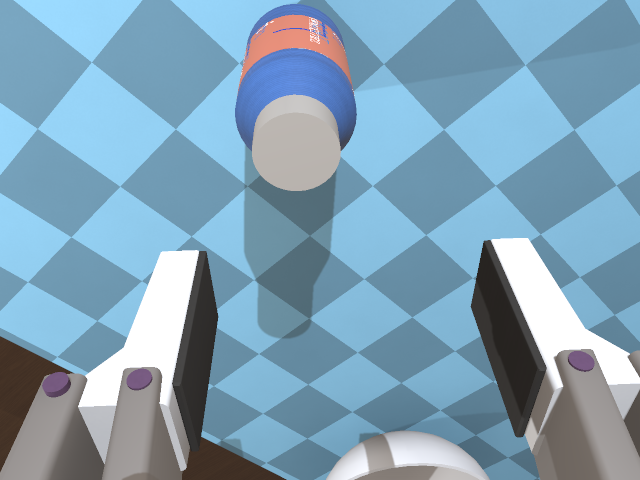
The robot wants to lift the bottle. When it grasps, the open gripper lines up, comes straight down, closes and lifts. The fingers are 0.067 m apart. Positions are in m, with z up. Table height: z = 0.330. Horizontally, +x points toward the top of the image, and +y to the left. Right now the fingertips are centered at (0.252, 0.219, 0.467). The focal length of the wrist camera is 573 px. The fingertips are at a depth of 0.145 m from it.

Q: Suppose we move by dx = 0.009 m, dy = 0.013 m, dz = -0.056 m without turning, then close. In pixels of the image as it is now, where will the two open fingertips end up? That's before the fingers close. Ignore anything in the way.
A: (189, 146) and (398, 139)

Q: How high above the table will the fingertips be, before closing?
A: 0.081 m

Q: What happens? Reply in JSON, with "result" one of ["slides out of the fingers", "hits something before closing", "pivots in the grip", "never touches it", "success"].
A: {"result": "success"}

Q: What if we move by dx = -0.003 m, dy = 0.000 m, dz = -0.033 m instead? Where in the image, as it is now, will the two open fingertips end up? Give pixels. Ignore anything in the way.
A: (226, 219) and (447, 211)

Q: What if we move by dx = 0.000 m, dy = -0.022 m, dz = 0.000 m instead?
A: (300, 282) and (562, 272)

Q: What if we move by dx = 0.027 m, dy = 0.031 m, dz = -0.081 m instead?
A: (136, 62) and (336, 56)

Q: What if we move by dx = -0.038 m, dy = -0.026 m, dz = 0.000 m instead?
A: (316, 377) and (542, 368)

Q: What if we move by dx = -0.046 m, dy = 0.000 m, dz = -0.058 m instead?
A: (243, 271) and (418, 264)
